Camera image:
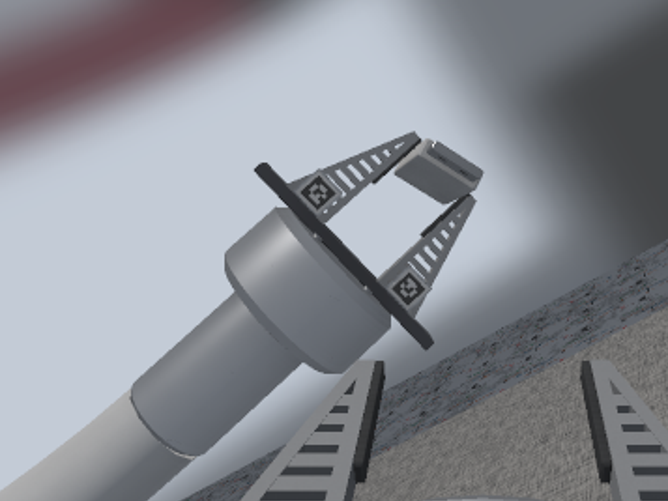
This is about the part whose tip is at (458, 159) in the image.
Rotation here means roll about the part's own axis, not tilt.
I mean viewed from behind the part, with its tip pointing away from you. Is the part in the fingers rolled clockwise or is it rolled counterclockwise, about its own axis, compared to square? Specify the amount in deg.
clockwise, 16.6 deg
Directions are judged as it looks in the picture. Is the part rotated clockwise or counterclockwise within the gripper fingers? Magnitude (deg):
counterclockwise, 16.6 deg
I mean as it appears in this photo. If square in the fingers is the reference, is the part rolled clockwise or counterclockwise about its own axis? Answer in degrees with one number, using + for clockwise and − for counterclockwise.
-16.6
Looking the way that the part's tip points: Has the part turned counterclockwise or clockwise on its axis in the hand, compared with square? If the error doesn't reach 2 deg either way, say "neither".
clockwise
